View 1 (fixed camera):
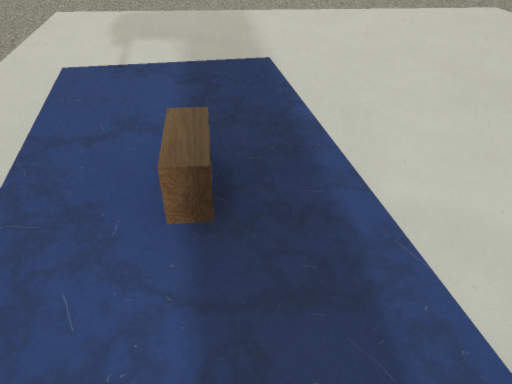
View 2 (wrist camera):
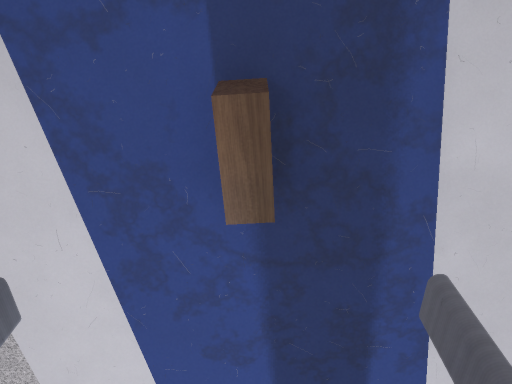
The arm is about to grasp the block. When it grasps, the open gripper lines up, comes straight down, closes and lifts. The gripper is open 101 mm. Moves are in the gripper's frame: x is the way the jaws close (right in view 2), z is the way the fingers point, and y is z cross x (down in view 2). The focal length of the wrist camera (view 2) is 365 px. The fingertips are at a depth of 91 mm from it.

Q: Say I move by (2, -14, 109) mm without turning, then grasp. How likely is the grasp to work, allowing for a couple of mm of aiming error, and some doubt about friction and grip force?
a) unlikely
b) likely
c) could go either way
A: b

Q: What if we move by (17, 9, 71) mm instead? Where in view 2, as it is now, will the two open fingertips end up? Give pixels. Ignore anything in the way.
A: (158, 197) and (390, 195)
